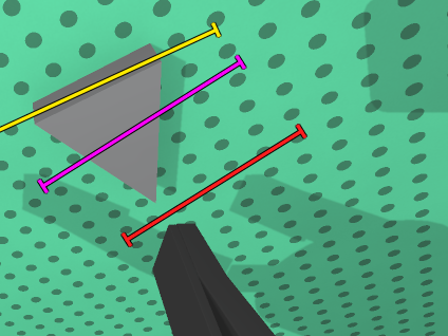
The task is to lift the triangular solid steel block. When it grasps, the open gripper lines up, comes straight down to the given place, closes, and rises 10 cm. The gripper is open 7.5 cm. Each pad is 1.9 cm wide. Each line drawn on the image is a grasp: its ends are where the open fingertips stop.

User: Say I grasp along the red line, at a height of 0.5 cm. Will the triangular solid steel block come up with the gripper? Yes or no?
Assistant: No
